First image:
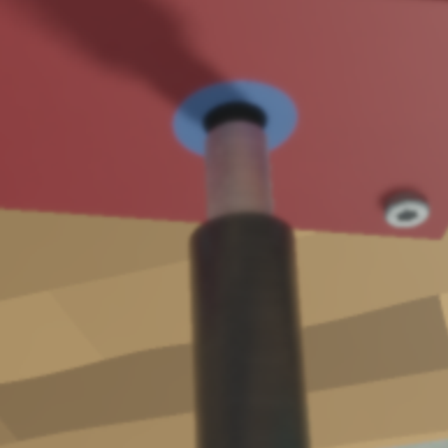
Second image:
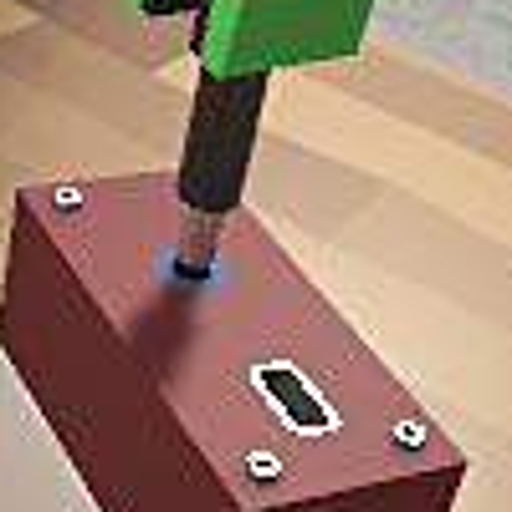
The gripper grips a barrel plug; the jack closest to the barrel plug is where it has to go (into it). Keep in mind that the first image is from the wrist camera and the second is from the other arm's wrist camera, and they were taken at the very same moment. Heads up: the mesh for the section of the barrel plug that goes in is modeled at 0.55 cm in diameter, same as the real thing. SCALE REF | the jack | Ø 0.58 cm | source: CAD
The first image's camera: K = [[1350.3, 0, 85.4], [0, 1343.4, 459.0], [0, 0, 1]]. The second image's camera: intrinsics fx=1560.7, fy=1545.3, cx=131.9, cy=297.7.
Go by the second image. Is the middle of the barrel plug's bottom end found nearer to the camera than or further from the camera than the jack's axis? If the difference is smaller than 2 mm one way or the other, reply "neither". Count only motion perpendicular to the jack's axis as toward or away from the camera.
neither
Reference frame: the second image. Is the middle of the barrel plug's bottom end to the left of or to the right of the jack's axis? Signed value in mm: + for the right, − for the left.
0.0
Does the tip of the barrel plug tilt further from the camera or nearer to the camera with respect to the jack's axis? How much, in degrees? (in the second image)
Further, 0.2°
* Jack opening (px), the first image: [234, 121]
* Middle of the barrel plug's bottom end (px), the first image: [235, 135]
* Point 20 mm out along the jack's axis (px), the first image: [246, 321]
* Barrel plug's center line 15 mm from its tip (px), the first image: [243, 283]
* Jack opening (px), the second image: [191, 269]
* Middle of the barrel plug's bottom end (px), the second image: [193, 260]
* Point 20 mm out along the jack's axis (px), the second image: [219, 146]
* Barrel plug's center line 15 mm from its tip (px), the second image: [213, 169]
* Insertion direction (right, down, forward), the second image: [-0.16, 0.80, 0.58]
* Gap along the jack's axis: 1.5 mm
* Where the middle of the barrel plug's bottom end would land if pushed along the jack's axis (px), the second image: [191, 269]
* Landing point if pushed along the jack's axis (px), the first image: [234, 121]
